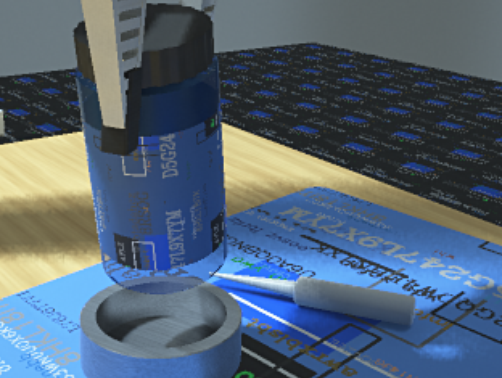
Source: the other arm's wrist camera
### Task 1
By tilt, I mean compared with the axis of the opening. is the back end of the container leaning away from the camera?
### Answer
no

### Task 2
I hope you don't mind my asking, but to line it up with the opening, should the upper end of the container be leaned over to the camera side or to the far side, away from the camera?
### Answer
Far side

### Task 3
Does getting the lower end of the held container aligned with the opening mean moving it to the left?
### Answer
yes

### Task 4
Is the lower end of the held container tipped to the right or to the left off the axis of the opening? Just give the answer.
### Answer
right

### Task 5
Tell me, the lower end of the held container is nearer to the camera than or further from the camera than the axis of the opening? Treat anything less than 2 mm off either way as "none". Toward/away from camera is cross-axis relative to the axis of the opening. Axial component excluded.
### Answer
none
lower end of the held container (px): (165, 256)
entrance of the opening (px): (161, 312)
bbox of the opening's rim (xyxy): [95, 281, 226, 348]
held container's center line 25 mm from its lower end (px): (160, 201)
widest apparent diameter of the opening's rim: 131 px
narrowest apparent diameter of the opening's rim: 66 px
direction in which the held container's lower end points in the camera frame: [0.03, 0.89, 0.45]
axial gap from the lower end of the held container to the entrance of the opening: 24.3 mm
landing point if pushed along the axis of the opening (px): (165, 313)
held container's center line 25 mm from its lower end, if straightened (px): (165, 194)
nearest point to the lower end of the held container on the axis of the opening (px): (161, 255)
